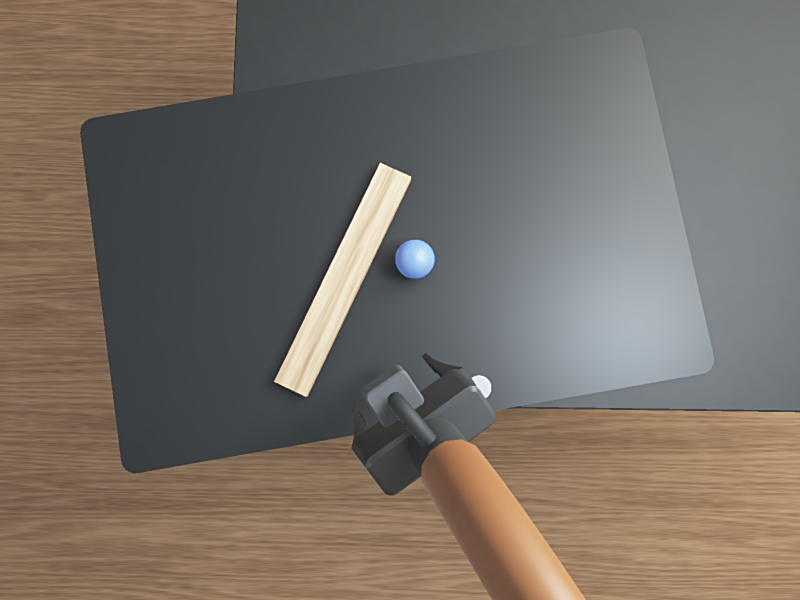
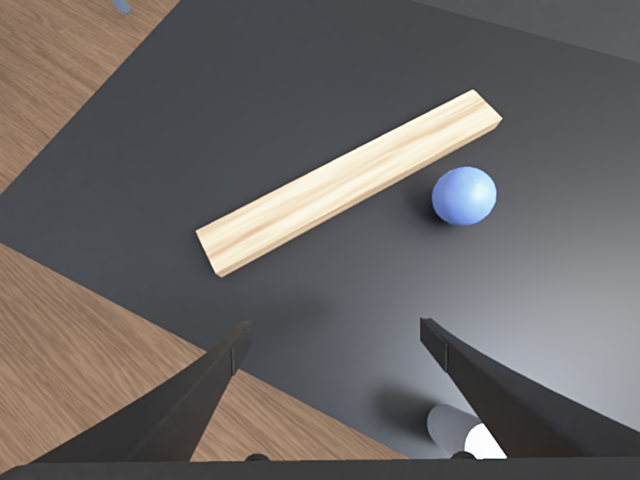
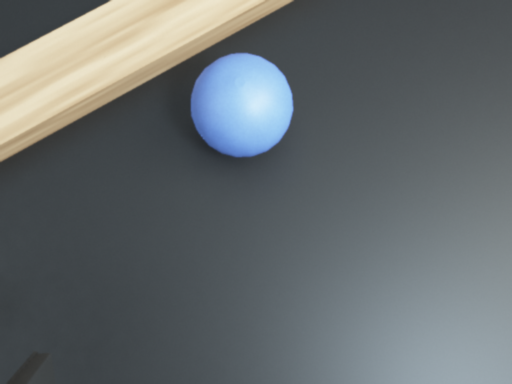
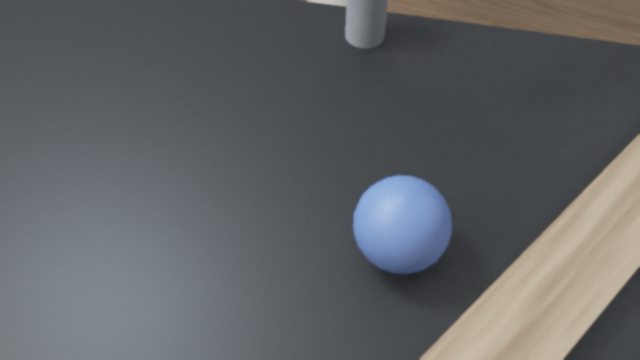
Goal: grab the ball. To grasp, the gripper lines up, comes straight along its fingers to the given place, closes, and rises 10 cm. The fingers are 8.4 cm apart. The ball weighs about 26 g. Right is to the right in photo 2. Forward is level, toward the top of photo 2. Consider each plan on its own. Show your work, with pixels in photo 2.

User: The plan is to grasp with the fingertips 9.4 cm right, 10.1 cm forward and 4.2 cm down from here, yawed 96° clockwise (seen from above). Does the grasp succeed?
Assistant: Open fingertips: (461, 245) and (453, 146)
Their height above the table: 2.5 cm
Way in: clear.
The fingers overlap it by 1.6 cm from their tips.
Width at the pads: 4.0 cm
Once gripped, the pads press on it about 15° from head-on.
Weight: about 26 g
Center of mass: (462, 196)
The pads can hold that.
Answer: Yes

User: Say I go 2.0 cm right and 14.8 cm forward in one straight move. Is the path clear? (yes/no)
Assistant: Path of the gripper's tip: (335, 330) to (362, 100)
Height above the table: 6.8 cm to 6.8 cm
Nothing is in the way.
Answer: yes

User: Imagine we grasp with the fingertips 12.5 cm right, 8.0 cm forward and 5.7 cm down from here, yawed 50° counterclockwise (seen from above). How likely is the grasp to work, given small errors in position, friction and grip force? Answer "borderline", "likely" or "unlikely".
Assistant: Open fingertips: (466, 267) and (518, 188)
Their height above the table: 1.1 cm
Way in: clear.
Between the pads: nothing. They close 0.6 cm to the side of it.
Answer: unlikely

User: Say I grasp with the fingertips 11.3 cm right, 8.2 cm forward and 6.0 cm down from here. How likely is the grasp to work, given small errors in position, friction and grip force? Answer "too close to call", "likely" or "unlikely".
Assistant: Open fingertips: (422, 226) and (530, 224)
Their height above the table: 0.8 cm
Way in: clear.
The fingers overlap it by 1.9 cm from their tips.
They only catch its edge, so the first finger pushes it aside.
Answer: unlikely

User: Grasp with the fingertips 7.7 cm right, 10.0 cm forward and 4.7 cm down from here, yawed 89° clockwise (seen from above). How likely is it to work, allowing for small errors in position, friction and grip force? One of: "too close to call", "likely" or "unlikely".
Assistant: Open fingertips: (424, 151) and (442, 249)
Their height above the table: 2.1 cm
Way in: clear.
The fingers overlap it by 0.7 cm from their tips.
They meet a corner or a slope.
That's too steep for friction to hold.
Answer: unlikely

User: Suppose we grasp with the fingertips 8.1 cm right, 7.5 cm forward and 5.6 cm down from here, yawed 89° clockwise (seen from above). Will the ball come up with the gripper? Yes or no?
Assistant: Open fingertips: (429, 183) and (448, 286)
Their height above the table: 1.2 cm
Way in: clear.
The fingers overlap it by 1.5 cm from their tips.
They only catch its edge, so the first finger pushes it aside.
Answer: No
